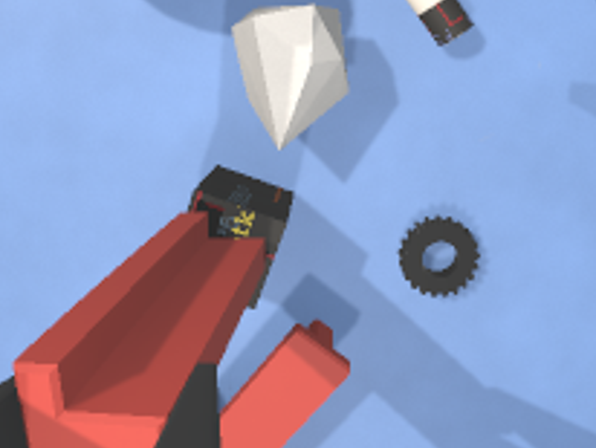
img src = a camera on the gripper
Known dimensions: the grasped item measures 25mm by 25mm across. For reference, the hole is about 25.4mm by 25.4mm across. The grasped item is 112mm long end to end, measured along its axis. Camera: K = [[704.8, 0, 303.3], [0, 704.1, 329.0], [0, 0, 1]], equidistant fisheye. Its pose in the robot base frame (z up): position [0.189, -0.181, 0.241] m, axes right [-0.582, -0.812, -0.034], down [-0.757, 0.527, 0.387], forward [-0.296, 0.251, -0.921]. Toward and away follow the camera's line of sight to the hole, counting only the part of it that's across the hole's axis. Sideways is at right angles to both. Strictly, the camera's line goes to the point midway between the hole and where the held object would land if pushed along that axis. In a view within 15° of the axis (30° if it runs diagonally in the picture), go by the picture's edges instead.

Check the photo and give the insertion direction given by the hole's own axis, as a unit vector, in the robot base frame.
[0.00, 0.00, -1.00]
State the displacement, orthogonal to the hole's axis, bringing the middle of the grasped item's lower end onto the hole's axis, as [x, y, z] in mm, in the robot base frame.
[-0.1, 0.1, 0.0]
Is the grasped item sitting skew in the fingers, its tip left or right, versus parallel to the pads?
Right
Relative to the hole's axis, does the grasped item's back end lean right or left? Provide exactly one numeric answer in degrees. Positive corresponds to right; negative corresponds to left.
-3
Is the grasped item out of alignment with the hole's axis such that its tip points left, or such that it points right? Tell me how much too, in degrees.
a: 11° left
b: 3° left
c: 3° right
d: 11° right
c
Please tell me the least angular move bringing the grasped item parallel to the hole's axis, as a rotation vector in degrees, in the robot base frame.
[2, -3, 0]
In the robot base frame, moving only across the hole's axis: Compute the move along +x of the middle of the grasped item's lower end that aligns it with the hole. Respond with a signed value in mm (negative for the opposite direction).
-0.1
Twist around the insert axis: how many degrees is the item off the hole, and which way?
20°, counterclockwise
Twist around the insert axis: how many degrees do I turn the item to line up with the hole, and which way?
20°, clockwise
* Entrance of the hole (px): (224, 251)
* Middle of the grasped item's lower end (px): (224, 251)
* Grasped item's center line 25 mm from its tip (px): (206, 276)
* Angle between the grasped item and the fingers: 6°
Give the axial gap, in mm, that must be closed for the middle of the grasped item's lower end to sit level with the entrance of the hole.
Can't tell exactly at this size: roughly 0 to 13 mm. A closer look would help.
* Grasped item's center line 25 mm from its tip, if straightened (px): (211, 278)
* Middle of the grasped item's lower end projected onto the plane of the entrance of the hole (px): (224, 250)
